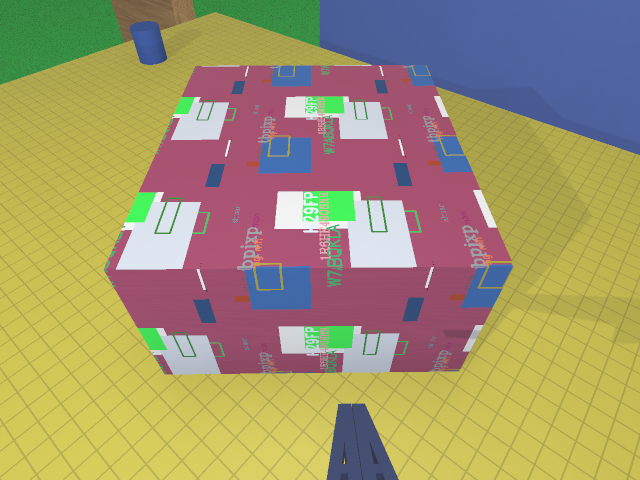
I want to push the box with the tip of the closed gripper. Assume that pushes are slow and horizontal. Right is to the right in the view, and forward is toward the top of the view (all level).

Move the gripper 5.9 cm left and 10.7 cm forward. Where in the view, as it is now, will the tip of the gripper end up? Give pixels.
(216, 187)

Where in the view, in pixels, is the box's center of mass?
(311, 200)

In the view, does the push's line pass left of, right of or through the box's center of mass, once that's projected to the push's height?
Left of it

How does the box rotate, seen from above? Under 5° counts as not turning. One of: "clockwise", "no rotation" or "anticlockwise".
clockwise
